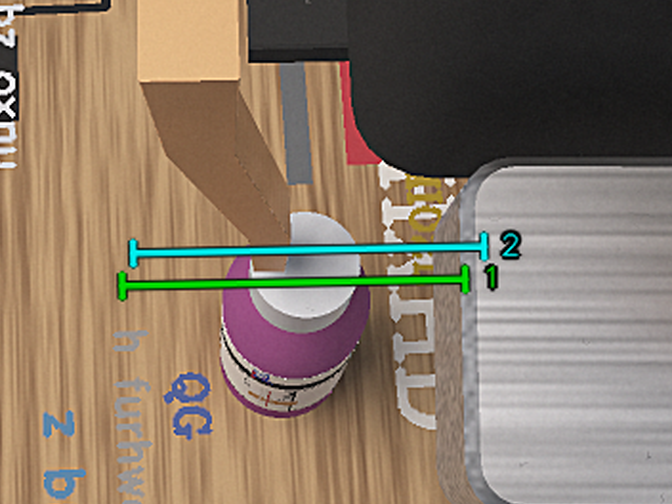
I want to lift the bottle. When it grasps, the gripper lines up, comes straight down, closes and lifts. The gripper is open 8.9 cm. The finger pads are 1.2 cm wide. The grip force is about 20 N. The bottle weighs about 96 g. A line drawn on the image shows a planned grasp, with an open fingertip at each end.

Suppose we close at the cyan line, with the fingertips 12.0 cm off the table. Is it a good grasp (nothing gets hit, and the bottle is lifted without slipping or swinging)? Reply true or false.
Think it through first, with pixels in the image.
Open fingertips: (133, 253) and (484, 246)
Way in: clear.
Between the pads: nothing. They close 0.2 cm short of it.
Answer: false
